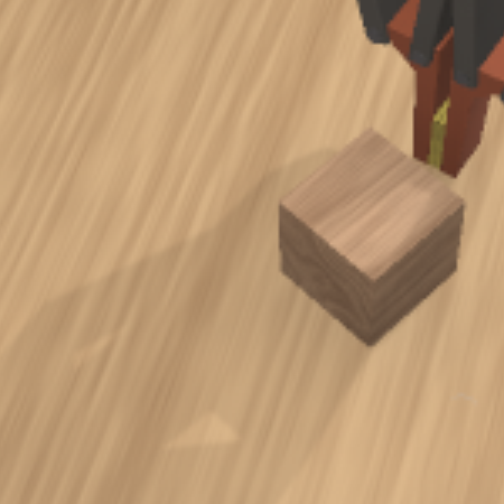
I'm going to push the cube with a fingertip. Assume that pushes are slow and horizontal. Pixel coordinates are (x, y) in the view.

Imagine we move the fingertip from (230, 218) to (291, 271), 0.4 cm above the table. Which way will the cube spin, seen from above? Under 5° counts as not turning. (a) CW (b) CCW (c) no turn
b
